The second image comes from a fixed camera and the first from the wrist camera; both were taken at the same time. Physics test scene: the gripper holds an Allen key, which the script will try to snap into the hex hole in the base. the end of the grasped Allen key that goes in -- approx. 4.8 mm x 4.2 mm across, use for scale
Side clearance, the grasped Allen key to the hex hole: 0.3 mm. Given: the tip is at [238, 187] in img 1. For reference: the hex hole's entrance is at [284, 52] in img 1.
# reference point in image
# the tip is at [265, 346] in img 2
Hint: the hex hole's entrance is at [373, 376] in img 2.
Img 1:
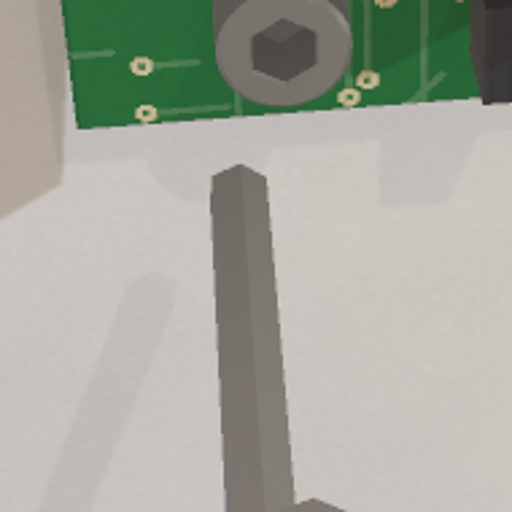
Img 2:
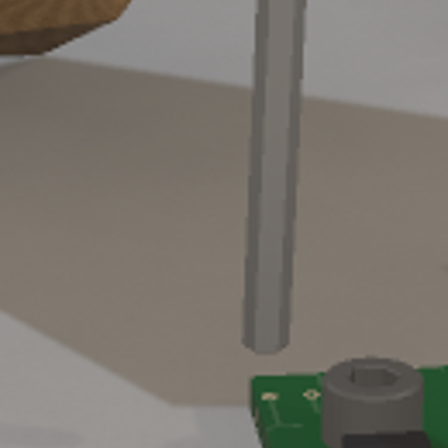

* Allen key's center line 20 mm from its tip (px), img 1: [249, 349]
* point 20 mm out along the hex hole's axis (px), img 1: [304, 214]
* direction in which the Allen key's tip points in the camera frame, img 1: [0.01, -0.63, 0.77]
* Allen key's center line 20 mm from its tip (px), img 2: [273, 161]
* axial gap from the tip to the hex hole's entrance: 2 mm
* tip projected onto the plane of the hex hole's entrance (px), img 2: [265, 365]
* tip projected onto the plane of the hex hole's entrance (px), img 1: [236, 171]
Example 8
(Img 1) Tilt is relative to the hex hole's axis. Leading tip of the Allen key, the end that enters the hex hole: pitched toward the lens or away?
Away
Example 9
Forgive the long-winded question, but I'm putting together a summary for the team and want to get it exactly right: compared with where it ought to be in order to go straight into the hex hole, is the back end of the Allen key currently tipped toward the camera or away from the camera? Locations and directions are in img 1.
Toward
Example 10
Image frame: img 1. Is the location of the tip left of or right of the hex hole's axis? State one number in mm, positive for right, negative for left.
-4
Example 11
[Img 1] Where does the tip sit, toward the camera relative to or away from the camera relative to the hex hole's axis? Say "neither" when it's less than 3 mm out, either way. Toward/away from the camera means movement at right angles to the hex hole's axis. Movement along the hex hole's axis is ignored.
away
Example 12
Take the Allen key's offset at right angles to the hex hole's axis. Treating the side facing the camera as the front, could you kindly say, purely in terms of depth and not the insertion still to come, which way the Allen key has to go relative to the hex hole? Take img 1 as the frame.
Toward the front
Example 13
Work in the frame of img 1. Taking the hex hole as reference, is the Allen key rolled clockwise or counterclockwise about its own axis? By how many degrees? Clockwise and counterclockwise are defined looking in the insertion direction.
clockwise, 7°
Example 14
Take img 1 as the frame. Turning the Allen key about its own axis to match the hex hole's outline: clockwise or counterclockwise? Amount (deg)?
counterclockwise, 7°
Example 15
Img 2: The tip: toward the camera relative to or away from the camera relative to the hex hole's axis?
away
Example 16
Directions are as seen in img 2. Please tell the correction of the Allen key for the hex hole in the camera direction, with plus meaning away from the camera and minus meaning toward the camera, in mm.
-2 mm
